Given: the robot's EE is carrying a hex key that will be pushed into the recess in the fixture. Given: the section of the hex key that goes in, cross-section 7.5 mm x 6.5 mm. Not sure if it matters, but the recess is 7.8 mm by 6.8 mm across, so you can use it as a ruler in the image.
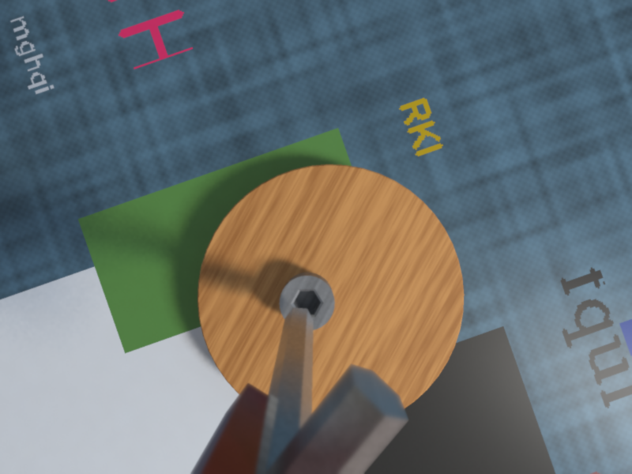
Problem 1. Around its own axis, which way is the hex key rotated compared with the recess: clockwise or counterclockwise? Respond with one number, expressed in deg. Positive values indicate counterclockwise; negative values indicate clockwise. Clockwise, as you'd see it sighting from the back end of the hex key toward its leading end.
-6
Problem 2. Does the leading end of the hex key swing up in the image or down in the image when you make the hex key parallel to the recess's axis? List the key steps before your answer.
Leading end at (299, 319)
30 mm back along its center line: (291, 388)
If it were straight, that would be at (291, 359)
The difference has a component of 30.3 px down in the image
At about 5.72 px/mm, that's 30.3 / 5.72 = 5.3 mm
Its back end leans asin(5.3 / 30) = 10° that way, so its leading end points up in the image
=> Down
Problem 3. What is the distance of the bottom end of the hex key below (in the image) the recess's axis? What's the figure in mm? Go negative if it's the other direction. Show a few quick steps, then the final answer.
Leading end at (299, 319), recess at (307, 303)
Gap along the axis ≈ 7.2 mm
Pushed straight in, it lands at (300, 313)
Its miss has a component of 9.9 px down in the image
Scale that way ≈ 3.54 px/mm
Offset = 9.9 / 3.54 = 2.8 mm
=> 2.8
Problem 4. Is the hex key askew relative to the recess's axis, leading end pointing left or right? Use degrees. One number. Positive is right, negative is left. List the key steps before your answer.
Leading end at (299, 319)
30 mm back along its center line: (291, 388)
If it were straight, that would be at (291, 359)
The difference has a component of 0.8 px left
At about 5.71 px/mm, that's 0.8 / 5.71 = 0.1 mm
Its back end leans asin(0.1 / 30) = 0° that way
=> 0
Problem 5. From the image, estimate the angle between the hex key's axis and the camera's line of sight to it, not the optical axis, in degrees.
23°
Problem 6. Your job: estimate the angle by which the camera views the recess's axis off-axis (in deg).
11°
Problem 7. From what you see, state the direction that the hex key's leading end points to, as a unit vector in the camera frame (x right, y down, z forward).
[0.00, -0.17, 0.99]
